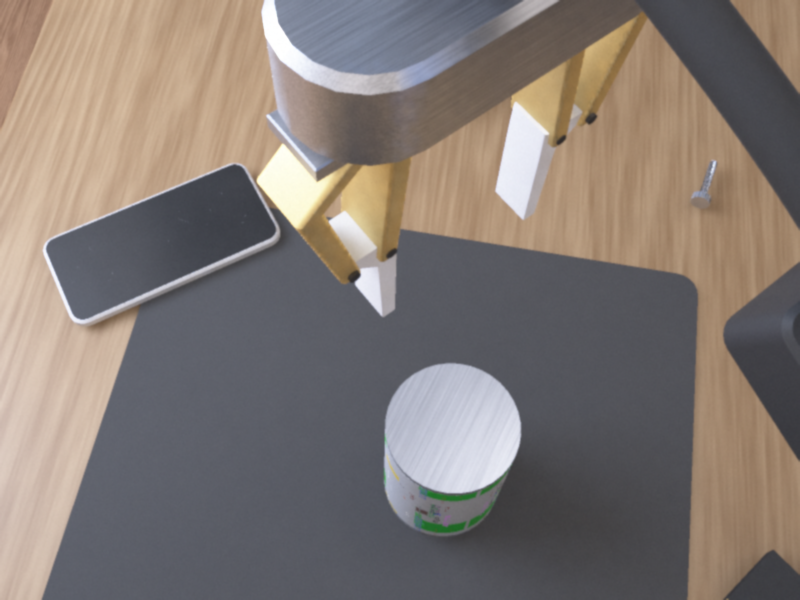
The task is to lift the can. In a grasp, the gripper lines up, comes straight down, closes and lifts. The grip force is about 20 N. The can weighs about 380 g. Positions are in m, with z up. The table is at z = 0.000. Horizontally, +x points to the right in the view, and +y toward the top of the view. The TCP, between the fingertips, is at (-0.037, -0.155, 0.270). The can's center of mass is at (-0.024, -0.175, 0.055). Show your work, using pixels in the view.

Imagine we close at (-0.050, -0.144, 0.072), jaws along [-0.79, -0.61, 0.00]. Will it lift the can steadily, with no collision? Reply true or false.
Open fingertips: (358, 427) and (445, 364)
Their height above the table: 0.072 m
Way in: clear.
The fingers overlap it by 0.038 m from their tips.
They meet a corner or a slope.
That's too steep for friction to hold.
Answer: false
